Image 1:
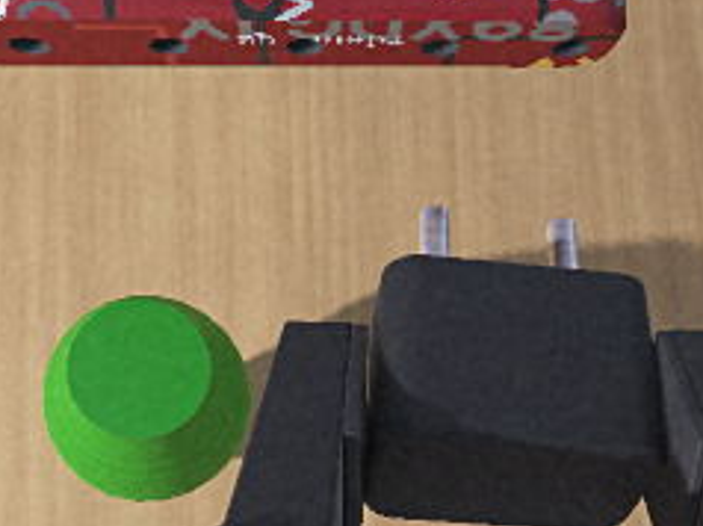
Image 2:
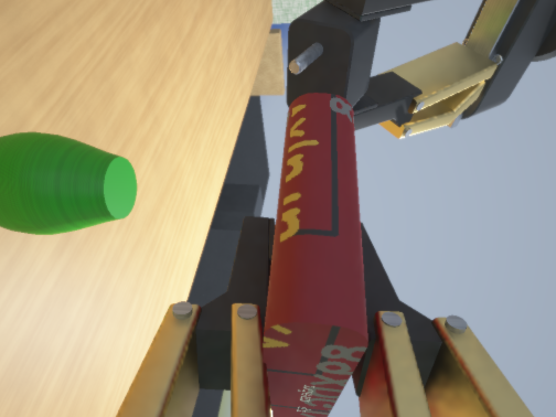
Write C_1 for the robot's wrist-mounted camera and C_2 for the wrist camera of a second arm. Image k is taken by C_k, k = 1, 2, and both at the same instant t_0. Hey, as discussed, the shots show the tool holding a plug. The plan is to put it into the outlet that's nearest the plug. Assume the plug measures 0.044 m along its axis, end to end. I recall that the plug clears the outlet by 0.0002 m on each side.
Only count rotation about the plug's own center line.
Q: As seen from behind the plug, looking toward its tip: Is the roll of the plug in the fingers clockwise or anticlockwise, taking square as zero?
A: Clockwise
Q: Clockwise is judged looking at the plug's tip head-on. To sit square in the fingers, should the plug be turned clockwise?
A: Yes
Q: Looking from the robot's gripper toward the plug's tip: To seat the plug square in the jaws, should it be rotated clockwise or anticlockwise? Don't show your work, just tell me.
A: Anticlockwise
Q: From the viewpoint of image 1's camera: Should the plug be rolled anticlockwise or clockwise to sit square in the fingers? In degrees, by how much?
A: Anticlockwise, 7 deg
